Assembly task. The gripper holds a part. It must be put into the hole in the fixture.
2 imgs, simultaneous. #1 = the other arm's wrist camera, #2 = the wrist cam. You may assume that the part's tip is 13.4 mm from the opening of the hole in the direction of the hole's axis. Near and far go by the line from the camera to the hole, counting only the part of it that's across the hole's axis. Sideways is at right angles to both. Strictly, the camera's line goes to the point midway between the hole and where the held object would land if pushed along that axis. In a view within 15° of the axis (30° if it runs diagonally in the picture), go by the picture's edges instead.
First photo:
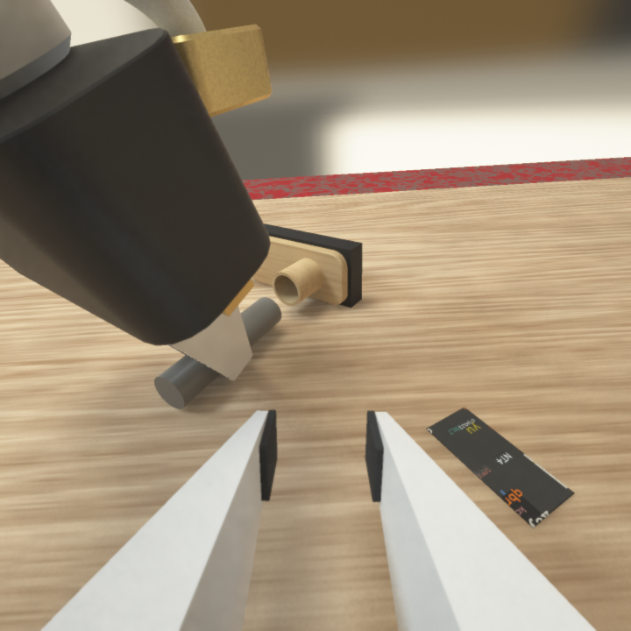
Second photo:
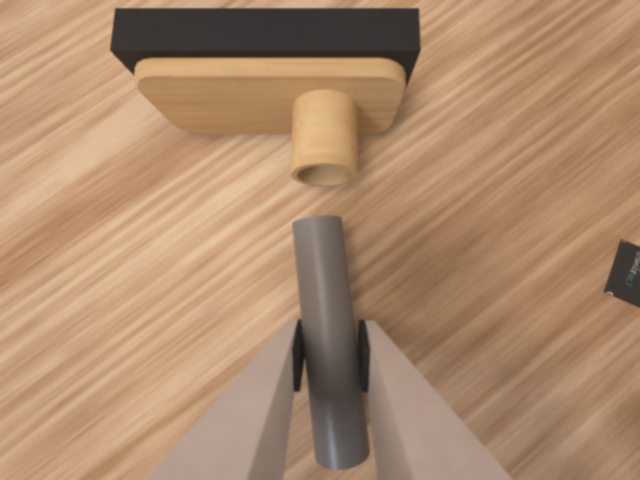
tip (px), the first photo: [269, 310]
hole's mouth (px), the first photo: [285, 289]
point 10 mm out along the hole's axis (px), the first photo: [274, 296]
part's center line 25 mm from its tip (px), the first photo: [242, 332]
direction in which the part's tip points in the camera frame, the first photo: [0.48, -0.48, 0.73]
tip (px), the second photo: [317, 221]
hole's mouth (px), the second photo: [324, 176]
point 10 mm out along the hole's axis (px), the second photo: [324, 205]
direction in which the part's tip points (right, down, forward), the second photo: [-0.11, -0.98, 0.13]
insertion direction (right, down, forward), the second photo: [0.01, -0.99, 0.14]
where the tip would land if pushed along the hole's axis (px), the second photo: [317, 184]
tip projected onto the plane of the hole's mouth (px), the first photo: [283, 300]
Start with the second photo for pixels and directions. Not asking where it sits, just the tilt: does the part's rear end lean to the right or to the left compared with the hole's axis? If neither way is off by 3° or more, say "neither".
right
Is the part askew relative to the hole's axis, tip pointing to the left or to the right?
left
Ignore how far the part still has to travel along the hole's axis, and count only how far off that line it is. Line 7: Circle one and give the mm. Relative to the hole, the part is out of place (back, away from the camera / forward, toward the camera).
Back, away from the camera, 8.6 mm
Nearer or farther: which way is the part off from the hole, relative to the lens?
Farther
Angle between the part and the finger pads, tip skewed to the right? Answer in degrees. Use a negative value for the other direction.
-6.9
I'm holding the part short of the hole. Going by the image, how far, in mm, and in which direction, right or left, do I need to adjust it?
2.4 mm, right
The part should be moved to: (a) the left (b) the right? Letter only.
b
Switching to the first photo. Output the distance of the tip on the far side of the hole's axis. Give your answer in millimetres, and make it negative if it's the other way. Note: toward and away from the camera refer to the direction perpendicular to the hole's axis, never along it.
7.4
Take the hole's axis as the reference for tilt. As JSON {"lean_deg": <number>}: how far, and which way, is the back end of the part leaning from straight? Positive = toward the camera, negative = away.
{"lean_deg": 5.1}
